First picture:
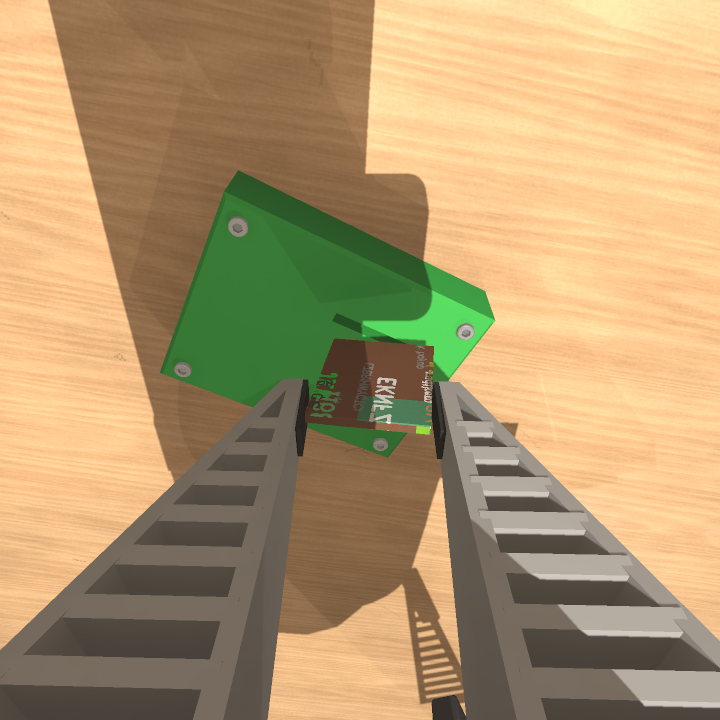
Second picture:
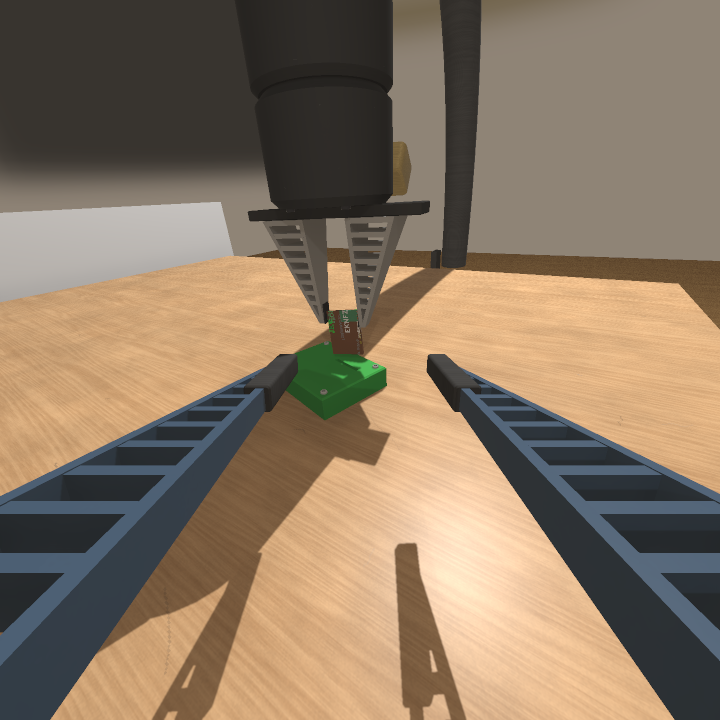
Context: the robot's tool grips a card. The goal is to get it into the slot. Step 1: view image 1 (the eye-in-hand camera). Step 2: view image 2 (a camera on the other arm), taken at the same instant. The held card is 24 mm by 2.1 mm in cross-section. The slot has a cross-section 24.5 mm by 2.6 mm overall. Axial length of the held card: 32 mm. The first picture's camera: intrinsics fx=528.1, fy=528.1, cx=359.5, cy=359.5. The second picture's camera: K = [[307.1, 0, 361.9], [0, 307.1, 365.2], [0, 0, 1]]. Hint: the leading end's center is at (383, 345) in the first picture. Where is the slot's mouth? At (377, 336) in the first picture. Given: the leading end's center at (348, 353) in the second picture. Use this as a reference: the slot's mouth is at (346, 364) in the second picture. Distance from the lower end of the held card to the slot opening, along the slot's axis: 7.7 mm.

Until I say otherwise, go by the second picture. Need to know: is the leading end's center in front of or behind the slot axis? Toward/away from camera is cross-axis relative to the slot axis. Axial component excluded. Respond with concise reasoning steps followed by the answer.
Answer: The second picture: leading end at (348, 353), slot at (346, 364)
The first picture: leading end at (383, 345), slot at (377, 336)
Let g be the gap along the axis, d the offset away from the second picture's camera, and s the offset to the right in the second picture
s ≈ 2.2 mm
In the second picture it looks 7.6 mm out along the axis: 0.88 g + 0.47 d = 7.6
In the first picture it looks 2.3 mm out along the axis: 0.56 g - 0.76 d - 0.35 s = 2.3
Solving: g = 7.7 mm, d = 1.7 mm
=> Behind
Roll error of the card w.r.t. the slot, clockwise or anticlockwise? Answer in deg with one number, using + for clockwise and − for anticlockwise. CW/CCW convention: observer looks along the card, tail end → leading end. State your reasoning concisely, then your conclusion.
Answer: Across its leading end, its midline runs from (333, 353) to (363, 354)
Matched to the slot, that would run from (338, 351) to (359, 356)
So it's rolled about 26° anticlockwise
=> -26
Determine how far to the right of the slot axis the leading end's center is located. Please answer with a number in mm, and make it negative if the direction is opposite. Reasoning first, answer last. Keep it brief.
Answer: Leading end at (348, 353), slot at (346, 364)
Gap along the axis ≈ 7.7 mm
Pushed straight in, it lands at (349, 363)
Its miss has a component of 3.0 px to the right
Scale that way ≈ 1.36 px/mm
Offset = 3.0 / 1.36 = 2.2 mm
=> +2.2
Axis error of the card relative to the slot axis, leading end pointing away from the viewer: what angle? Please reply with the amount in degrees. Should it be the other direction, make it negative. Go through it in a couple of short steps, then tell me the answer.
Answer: Leading end at (348, 353)
30 mm back along its center line: (342, 312)
If it were straight, that would be at (345, 314)
The difference has a component of 2.2 px away from the viewer
At about 0.48 px/mm, that's 2.2 / 0.48 = 4.6 mm
Its tail end leans asin(4.6 / 30) = 9° that way, so its leading end points toward the viewer
=> -9
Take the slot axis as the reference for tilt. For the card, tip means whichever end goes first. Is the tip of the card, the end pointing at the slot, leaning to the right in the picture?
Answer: Yes
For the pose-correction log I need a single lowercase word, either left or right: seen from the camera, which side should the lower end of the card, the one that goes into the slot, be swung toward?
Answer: left
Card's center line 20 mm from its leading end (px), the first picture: (373, 390)
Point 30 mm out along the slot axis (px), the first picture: (378, 415)
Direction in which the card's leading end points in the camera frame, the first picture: [0.14, -0.49, 0.86]
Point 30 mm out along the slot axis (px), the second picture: (342, 326)
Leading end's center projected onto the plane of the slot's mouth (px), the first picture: (383, 328)
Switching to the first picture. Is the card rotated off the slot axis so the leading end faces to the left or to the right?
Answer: Right
